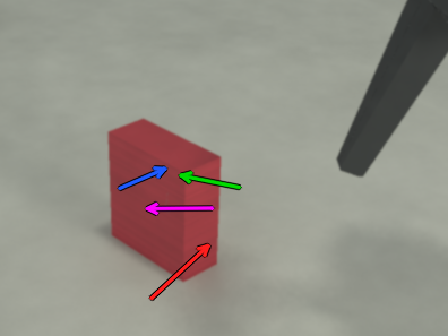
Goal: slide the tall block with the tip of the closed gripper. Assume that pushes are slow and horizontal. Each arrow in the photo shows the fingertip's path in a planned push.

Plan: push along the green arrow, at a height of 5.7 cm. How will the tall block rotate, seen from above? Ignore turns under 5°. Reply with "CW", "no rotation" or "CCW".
CW
